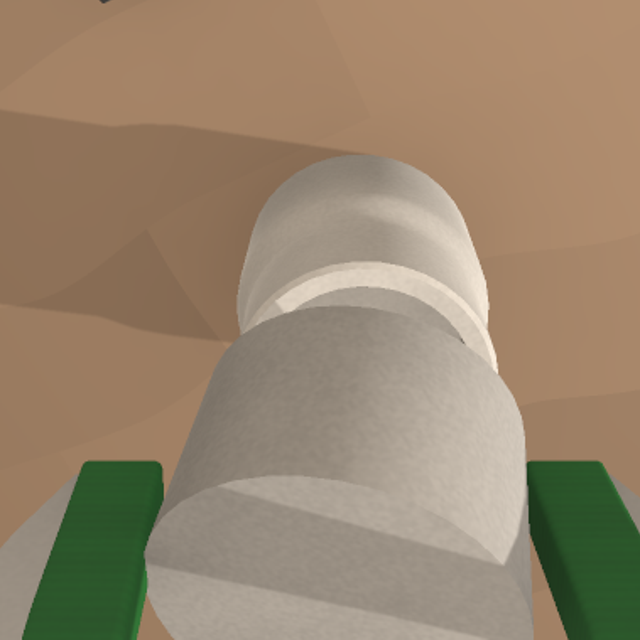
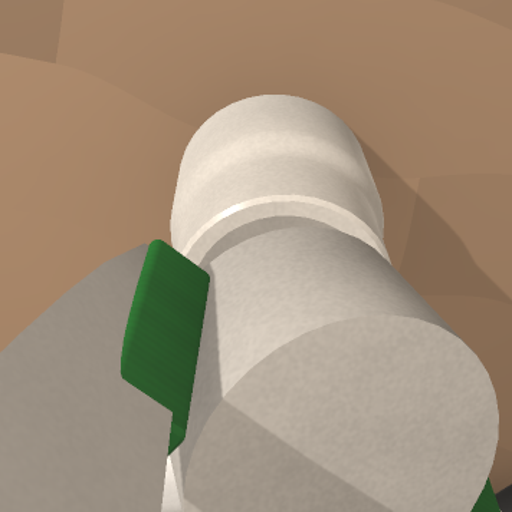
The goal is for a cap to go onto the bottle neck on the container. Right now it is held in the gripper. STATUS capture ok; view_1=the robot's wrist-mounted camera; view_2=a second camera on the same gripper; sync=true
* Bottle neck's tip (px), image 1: (365, 385)
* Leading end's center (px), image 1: (360, 428)
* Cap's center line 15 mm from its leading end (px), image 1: (343, 530)
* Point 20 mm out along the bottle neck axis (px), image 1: (369, 479)
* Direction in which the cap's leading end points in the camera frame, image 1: [0.19, -0.47, 0.86]
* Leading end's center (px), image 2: (287, 350)
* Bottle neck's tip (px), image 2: (283, 297)
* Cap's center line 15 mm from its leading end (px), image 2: (322, 414)
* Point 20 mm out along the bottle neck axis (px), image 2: (291, 383)
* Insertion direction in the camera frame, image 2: [-0.04, -0.31, 0.95]
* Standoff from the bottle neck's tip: 12 mm
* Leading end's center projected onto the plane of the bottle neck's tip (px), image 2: (283, 304)
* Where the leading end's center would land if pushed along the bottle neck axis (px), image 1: (359, 379)
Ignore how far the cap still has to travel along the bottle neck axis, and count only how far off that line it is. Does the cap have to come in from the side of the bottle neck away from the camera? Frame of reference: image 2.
Yes
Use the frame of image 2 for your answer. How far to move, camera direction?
1 mm toward the camera.
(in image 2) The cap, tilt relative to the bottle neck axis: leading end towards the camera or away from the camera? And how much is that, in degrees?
3° away
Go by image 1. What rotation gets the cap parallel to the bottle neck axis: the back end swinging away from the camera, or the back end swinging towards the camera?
Towards
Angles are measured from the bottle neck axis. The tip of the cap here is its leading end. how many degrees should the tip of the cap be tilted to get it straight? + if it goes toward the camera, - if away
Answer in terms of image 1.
-12°
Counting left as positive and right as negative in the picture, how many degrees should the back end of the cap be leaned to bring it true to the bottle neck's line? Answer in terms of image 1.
-9°
